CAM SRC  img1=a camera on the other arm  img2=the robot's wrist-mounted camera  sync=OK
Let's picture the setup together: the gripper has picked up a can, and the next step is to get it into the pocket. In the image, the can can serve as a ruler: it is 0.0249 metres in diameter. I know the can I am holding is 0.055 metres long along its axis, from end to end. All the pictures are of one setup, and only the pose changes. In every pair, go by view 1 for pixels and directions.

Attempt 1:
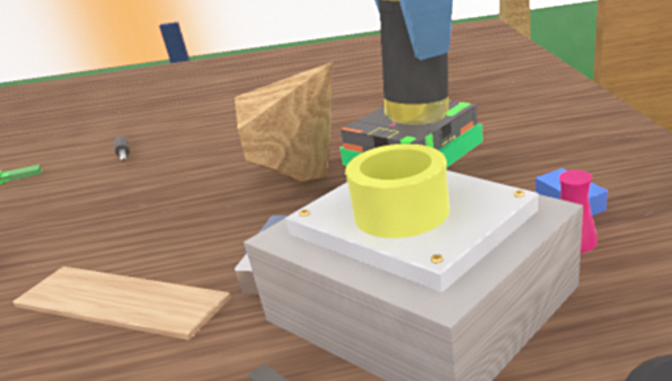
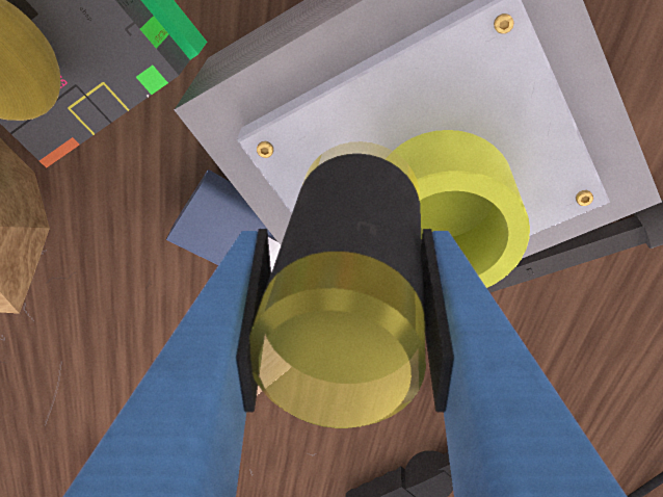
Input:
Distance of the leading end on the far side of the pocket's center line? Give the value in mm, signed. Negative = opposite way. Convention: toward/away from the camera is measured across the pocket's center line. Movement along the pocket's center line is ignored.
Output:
25.7
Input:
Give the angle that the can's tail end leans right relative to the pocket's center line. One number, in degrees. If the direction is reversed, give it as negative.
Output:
4
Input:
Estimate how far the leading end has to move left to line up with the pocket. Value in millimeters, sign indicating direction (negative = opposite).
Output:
10.0
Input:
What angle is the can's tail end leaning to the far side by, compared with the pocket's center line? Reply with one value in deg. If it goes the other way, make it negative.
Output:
4
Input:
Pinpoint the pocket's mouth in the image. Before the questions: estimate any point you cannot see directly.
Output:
[395, 163]

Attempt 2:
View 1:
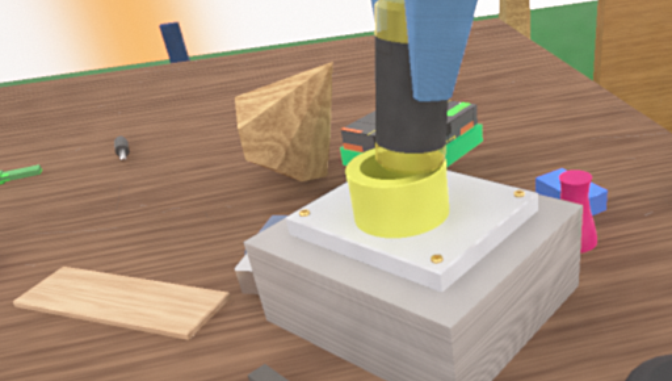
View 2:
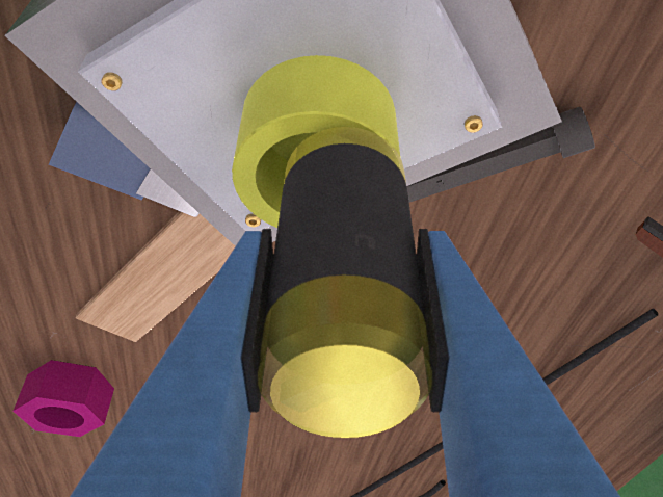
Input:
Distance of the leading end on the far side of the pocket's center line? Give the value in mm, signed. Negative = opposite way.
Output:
-4.7
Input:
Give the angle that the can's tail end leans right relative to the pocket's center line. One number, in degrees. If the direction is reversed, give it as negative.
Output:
8
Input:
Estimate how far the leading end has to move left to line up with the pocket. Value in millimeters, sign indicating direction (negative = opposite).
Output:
5.3
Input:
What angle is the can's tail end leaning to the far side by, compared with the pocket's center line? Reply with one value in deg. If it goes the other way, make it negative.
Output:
3
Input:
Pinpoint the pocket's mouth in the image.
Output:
[395, 163]

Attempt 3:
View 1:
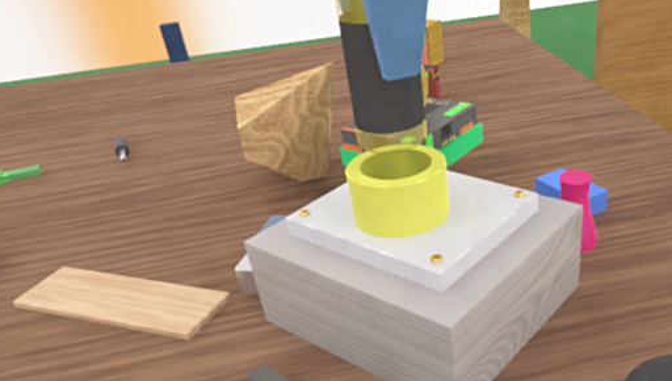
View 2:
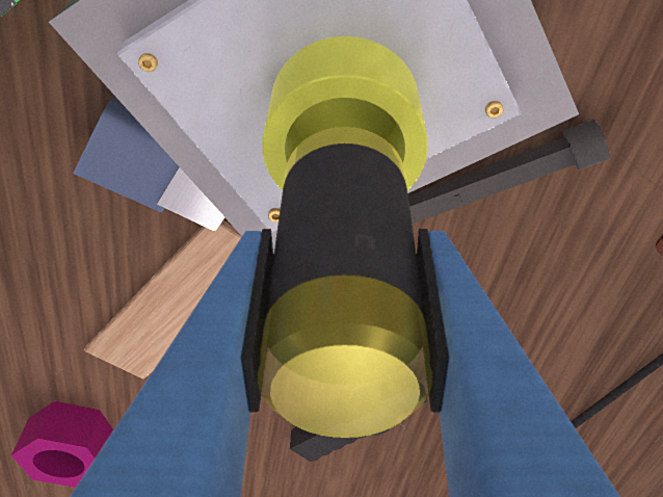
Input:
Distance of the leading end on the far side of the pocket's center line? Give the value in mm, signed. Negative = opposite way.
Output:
0.0
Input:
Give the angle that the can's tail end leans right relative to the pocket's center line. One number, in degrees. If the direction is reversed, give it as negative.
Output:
0
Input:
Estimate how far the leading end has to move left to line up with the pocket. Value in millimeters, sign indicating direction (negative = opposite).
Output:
0.0
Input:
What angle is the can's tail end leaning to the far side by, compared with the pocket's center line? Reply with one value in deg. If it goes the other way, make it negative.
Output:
0
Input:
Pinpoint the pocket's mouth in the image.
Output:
[395, 163]
